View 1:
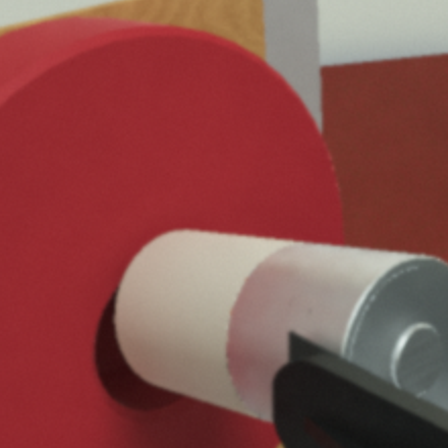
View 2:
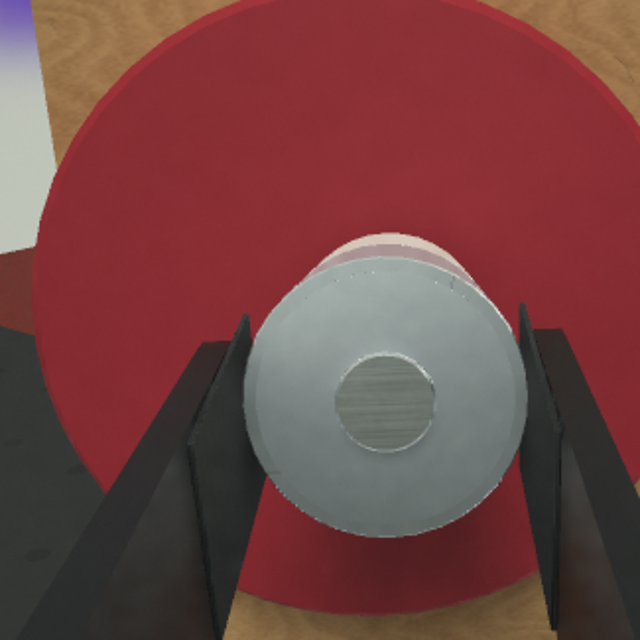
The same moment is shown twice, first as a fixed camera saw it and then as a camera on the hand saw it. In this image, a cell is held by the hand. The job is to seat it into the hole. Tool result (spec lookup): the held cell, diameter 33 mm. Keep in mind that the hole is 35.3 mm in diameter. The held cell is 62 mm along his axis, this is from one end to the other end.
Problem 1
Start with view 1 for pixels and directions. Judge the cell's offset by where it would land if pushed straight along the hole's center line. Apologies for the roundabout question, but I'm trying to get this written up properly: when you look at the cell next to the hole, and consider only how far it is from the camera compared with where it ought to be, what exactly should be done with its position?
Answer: Move it farther from the camera
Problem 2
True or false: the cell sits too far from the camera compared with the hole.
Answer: False
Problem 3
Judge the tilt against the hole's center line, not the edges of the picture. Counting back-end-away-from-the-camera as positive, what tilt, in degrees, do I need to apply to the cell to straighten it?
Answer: 5 degrees
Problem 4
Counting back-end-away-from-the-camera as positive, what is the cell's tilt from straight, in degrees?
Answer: -5 degrees
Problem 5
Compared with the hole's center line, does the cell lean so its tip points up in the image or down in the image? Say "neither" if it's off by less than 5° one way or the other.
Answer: down
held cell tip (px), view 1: x=179, y=309
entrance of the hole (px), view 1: x=168, y=337
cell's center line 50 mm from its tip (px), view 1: x=362, y=348
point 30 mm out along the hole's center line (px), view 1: x=262, y=386
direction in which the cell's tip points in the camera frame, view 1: [-0.57, -0.14, 0.81]
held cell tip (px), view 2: x=389, y=328
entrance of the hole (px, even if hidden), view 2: x=390, y=363
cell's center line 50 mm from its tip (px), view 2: x=386, y=382
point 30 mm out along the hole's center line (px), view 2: x=385, y=428
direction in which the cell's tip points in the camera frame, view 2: [-0.01, -0.17, 0.99]
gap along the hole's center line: 4.9 mm
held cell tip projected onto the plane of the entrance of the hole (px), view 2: x=390, y=320
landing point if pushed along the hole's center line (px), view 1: x=165, y=303
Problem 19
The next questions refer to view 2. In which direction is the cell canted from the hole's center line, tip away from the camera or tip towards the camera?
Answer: away
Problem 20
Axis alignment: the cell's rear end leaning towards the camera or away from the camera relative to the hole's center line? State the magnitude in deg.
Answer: towards, 10°
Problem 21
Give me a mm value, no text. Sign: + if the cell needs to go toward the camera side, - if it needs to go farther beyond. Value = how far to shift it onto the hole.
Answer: -8.2
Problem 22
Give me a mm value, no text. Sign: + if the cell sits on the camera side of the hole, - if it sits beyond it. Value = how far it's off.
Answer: 8.2
